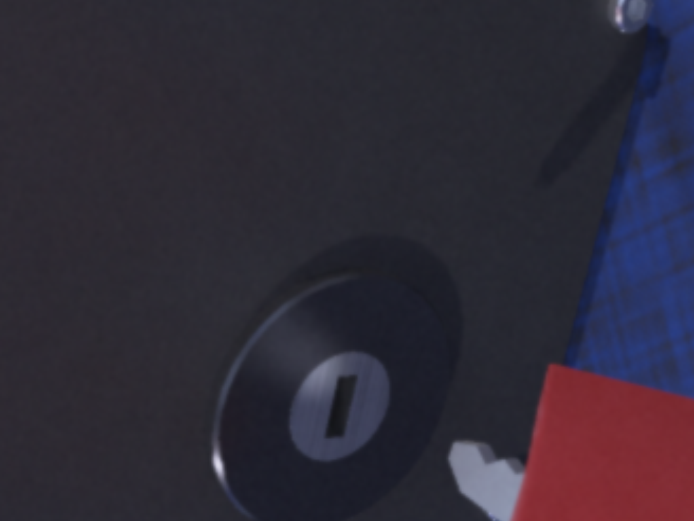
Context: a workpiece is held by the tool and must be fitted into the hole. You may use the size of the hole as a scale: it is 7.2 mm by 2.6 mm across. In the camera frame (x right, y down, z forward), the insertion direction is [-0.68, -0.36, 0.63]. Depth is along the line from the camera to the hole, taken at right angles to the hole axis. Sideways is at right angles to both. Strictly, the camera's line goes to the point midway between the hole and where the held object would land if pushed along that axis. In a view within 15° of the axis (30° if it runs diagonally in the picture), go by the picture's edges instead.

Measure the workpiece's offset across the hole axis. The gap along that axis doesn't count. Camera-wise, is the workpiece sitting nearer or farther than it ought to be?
farther

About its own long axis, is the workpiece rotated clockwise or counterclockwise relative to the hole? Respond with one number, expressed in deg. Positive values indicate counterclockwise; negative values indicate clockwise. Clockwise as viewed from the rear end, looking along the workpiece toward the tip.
-2
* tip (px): (457, 449)
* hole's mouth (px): (340, 406)
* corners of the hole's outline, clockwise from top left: (337, 375), (358, 374), (344, 436), (323, 438)
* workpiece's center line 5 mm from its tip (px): (489, 472)
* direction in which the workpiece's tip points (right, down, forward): [-0.71, -0.43, 0.56]
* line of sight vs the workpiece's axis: 54°

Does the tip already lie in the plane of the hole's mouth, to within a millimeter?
no
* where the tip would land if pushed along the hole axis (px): (395, 407)
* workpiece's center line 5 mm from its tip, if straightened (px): (487, 469)
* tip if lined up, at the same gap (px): (403, 450)
